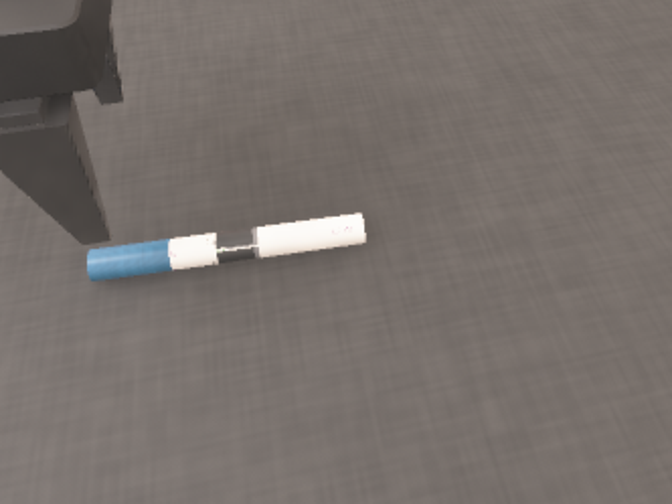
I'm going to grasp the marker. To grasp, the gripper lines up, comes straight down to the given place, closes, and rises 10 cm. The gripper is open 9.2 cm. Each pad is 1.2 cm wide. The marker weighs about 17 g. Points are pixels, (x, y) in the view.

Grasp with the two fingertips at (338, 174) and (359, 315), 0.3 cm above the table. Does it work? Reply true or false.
true
